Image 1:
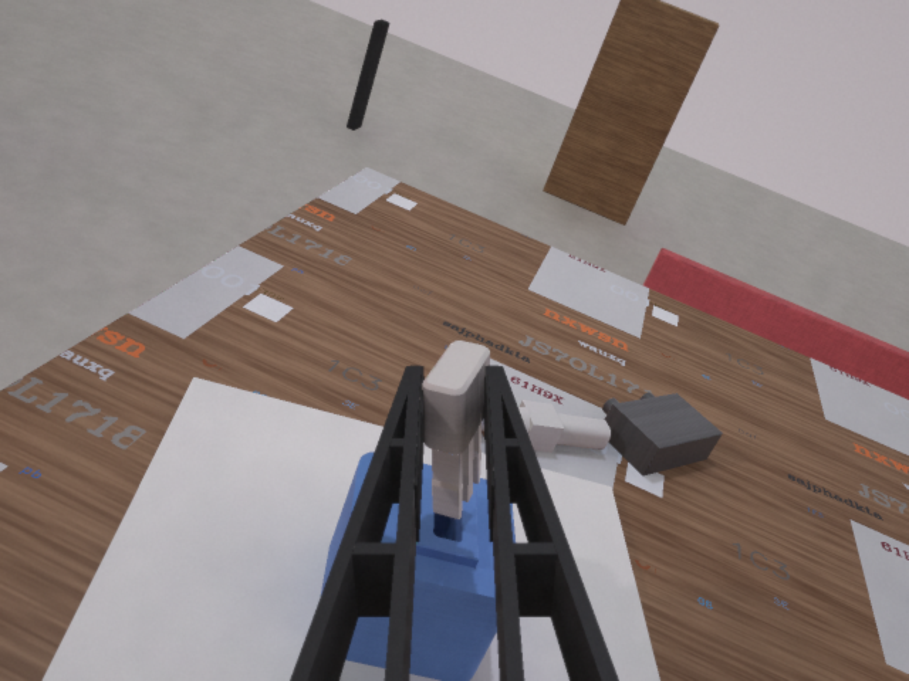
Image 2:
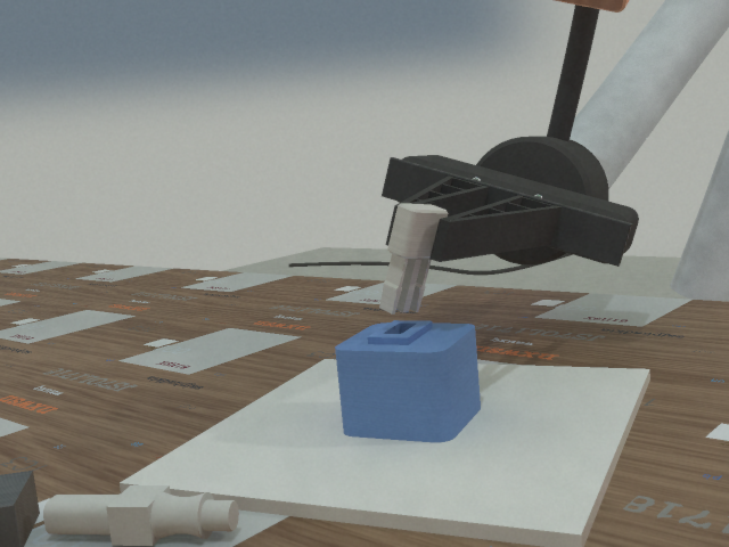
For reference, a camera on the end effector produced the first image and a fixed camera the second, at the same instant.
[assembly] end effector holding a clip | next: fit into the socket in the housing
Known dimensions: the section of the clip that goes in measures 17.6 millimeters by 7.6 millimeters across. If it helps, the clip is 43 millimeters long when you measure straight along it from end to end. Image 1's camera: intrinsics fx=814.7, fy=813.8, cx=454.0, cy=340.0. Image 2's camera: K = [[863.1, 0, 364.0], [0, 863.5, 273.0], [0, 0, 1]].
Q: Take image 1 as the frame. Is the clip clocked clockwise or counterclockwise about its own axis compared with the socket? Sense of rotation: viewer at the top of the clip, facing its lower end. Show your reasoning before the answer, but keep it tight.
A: Across its lower end, its midline runs from (443, 492) to (470, 499)
Matched to the socket, that would run from (442, 495) to (471, 495)
So it's rolled about 21° clockwise
=> Clockwise
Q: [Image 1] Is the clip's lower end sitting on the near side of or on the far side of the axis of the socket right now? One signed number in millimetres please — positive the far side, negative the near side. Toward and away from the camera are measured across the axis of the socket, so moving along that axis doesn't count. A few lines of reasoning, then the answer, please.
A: Image 1: lower end at (457, 495), socket at (448, 515)
Image 2: lower end at (398, 309), socket at (400, 328)
Let g be the gap along the axis, d the offset away from image 1's camera, and s the offset to the right in image 1
s ≈ 0.1 mm
In image 1 it looks 5.7 mm out along the axis: 0.76 g + 0.65 d = 5.7
In image 2 it looks 7.5 mm out along the axis: 0.97 g - 0.18 d + 0.14 s = 7.5
Solving: g = 7.7 mm, d = -0.2 mm
=> -0.2
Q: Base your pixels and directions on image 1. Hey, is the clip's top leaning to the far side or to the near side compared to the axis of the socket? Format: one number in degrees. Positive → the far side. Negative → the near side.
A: -8
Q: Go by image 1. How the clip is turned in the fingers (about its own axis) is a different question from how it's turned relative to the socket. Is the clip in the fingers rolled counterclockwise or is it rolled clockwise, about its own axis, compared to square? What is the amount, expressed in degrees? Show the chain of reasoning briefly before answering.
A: Across its lower end, its midline runs from (443, 492) to (470, 499)
Square in the fingers, that would run from (442, 495) to (471, 495)
So it's rolled about 21° clockwise
=> 21° clockwise
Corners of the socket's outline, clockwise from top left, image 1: (434, 489), (461, 496), (462, 542), (433, 535)
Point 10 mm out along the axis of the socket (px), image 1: (459, 488)
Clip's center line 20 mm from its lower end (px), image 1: (457, 438)
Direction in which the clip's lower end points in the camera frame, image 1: [0.00, 0.84, 0.55]
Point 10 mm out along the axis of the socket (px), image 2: (398, 304)
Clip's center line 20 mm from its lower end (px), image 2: (410, 262)
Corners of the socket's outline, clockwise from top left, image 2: (382, 333), (399, 322), (417, 323), (401, 333)
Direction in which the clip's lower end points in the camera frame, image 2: [-0.22, 0.94, 0.25]
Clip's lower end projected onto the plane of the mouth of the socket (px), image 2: (400, 328)
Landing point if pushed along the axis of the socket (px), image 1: (448, 516)
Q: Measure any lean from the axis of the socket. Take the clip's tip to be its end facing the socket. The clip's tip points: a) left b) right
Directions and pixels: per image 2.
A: a
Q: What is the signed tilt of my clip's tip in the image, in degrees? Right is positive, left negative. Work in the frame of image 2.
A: -18°
